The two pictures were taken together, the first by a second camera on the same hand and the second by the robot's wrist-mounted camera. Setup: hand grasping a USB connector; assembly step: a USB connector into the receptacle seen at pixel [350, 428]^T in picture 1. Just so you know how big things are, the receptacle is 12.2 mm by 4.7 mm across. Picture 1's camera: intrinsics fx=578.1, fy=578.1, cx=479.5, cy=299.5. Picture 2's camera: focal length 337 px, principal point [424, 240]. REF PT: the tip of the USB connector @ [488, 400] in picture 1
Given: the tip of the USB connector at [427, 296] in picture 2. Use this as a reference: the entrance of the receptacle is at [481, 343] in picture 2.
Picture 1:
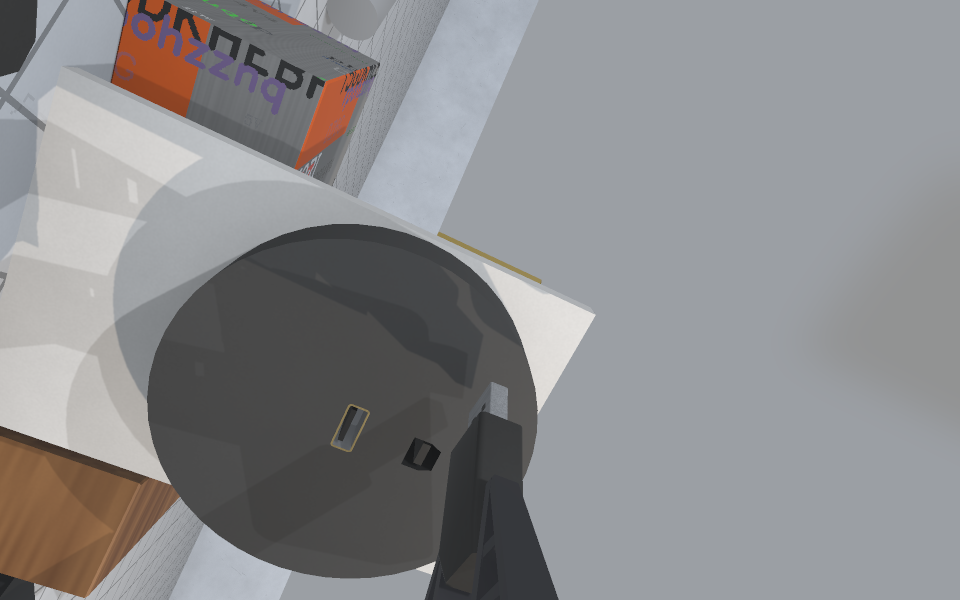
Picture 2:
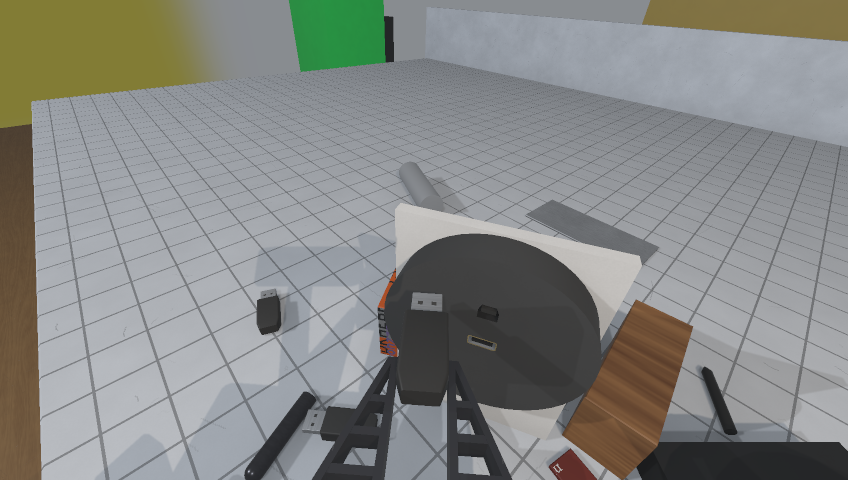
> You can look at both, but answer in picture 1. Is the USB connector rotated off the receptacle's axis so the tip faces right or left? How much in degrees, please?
4° right
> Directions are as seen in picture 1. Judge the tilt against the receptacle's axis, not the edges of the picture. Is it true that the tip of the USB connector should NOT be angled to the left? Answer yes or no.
no
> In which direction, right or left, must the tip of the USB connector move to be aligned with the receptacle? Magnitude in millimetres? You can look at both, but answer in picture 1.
32.8 mm left
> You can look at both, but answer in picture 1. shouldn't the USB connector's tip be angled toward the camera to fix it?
no
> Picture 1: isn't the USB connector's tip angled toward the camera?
yes
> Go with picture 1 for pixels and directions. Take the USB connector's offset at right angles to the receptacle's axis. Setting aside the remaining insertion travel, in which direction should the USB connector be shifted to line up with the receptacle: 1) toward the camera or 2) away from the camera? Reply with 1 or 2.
2
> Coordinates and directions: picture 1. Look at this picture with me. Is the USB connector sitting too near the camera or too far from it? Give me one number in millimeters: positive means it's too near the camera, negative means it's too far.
+14.4 mm
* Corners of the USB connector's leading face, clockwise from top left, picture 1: [491, 380], [508, 387], [485, 419], [468, 412]
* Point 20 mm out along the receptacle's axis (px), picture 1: [335, 476]
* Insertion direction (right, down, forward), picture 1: [-0.05, -0.32, 0.95]
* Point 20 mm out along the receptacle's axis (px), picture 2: [470, 381]
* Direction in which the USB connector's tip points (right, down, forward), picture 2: [0.05, -0.57, 0.82]
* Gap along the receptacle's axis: 6.6 mm
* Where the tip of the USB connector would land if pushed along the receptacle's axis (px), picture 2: [432, 286]
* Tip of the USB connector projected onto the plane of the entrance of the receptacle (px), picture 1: [486, 387]
